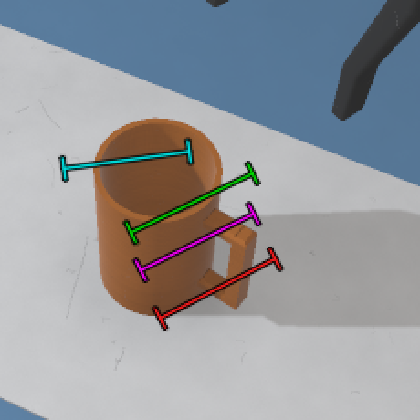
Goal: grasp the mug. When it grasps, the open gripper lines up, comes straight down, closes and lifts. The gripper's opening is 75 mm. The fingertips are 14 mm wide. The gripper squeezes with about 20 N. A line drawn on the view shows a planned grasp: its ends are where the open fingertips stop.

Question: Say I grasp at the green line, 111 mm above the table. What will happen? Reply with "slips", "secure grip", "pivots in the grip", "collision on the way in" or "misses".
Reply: misses
